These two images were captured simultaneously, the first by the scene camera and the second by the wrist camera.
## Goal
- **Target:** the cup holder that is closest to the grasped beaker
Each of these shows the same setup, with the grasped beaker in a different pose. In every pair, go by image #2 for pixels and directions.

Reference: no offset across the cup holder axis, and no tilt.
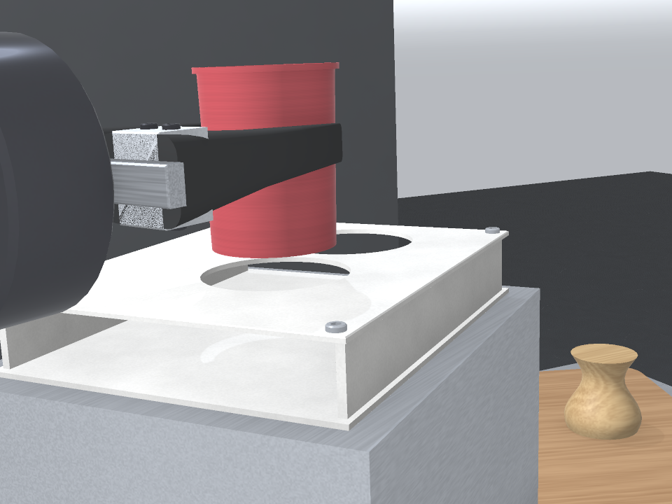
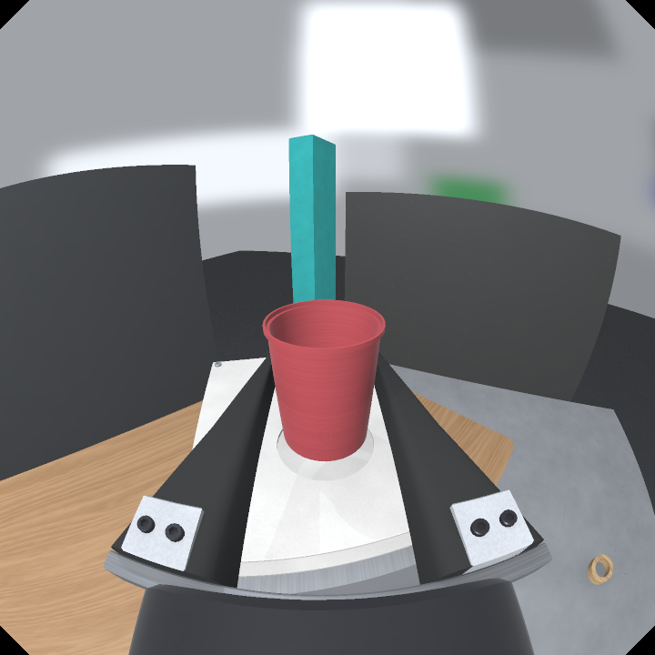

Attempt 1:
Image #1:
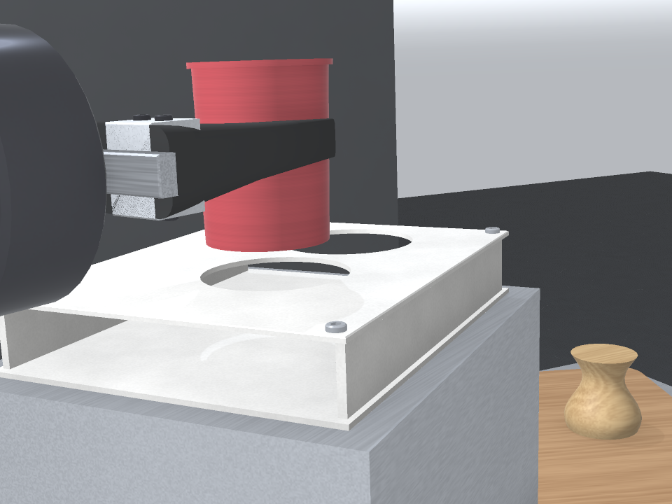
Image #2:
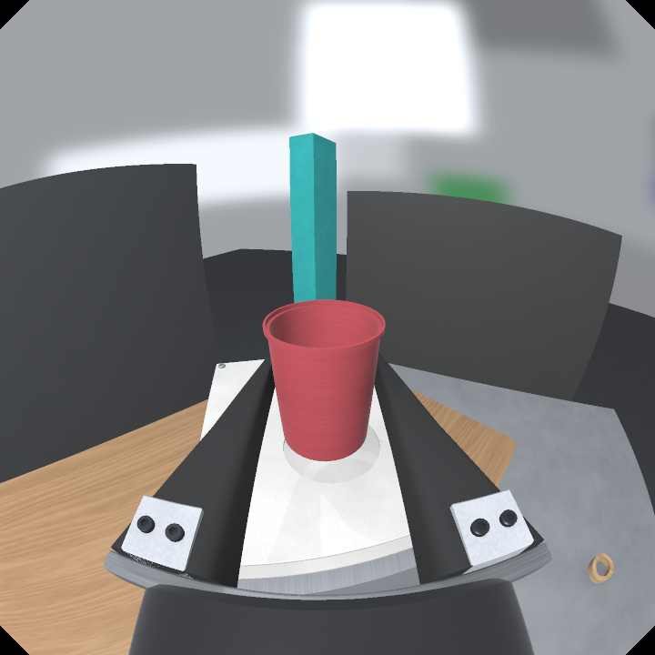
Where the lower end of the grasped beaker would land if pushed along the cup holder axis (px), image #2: (325, 443)

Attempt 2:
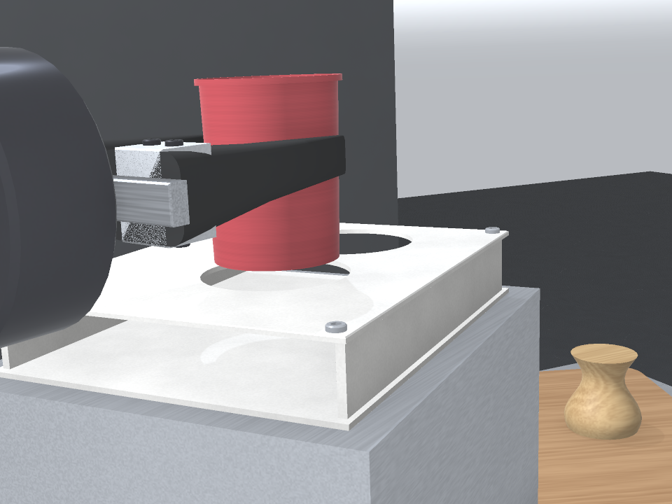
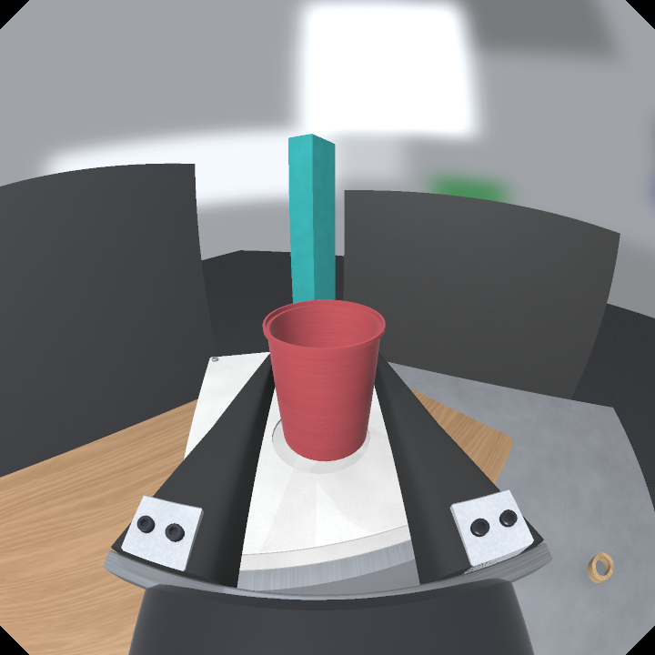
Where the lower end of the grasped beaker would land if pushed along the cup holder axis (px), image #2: (325, 436)

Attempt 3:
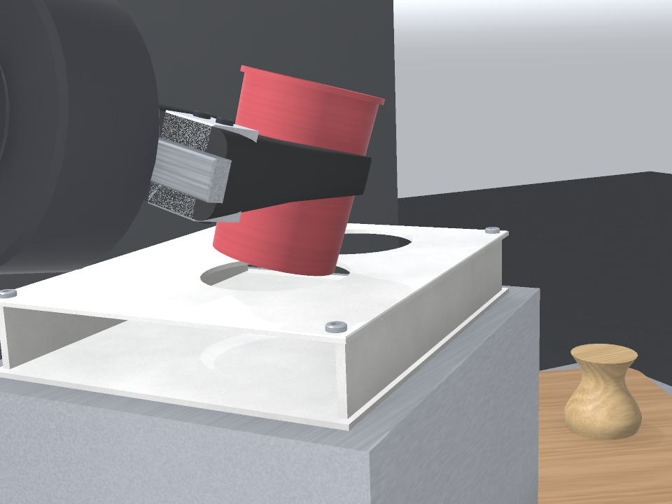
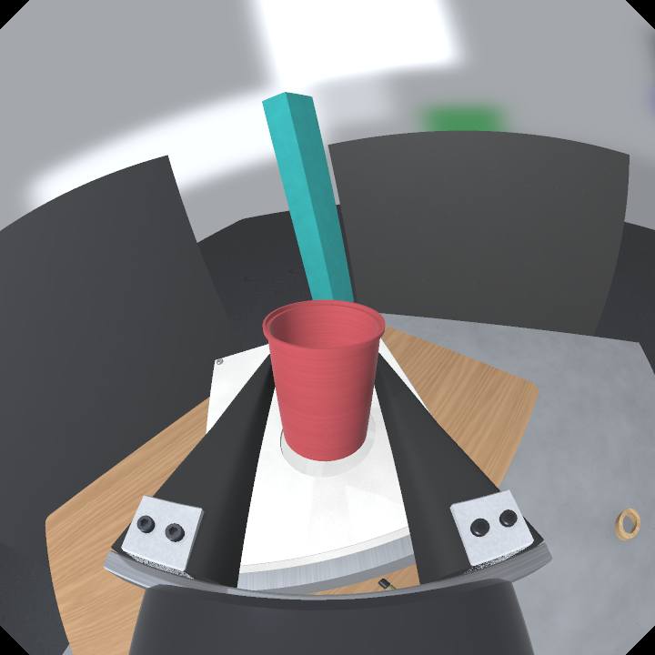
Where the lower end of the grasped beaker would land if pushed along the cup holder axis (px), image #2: (327, 434)

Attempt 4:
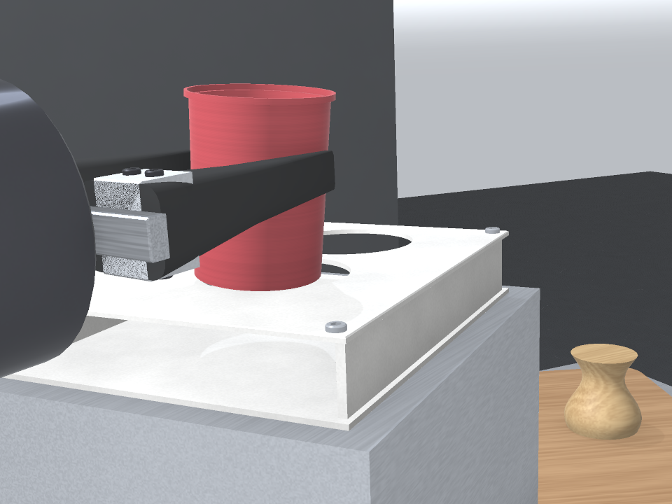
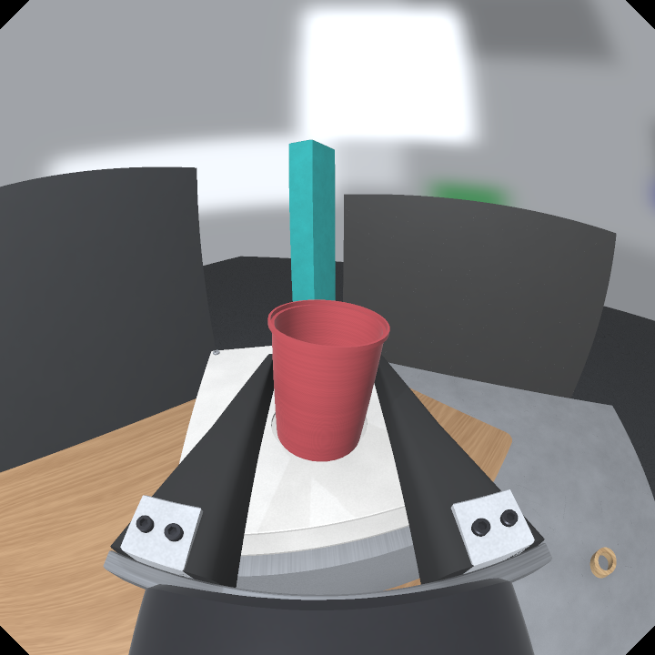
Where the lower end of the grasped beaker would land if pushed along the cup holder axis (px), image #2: (318, 432)
